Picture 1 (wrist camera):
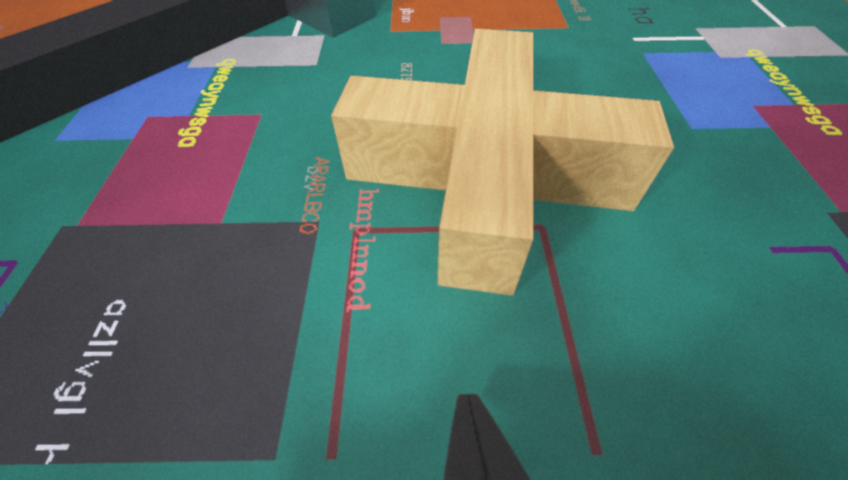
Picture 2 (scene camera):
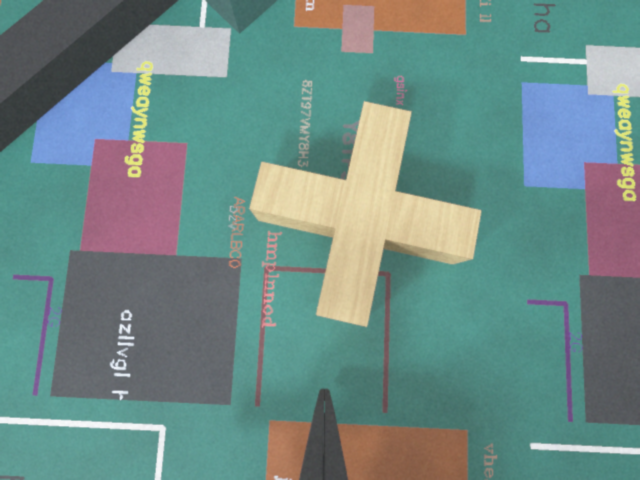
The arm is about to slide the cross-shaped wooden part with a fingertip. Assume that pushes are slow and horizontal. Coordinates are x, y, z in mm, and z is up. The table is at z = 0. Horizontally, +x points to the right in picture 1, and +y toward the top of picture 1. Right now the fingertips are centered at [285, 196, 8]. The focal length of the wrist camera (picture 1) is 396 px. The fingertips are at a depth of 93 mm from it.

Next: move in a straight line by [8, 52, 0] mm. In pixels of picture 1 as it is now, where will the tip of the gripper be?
[482, 226]

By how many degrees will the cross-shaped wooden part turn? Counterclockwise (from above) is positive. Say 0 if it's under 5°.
0
